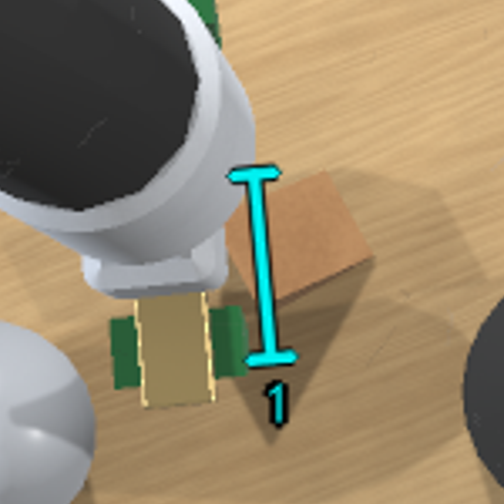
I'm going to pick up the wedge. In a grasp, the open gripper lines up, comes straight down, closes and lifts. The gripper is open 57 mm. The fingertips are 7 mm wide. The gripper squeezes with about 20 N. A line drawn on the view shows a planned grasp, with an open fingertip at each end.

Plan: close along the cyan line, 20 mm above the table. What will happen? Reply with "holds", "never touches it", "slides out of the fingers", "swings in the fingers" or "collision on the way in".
holds
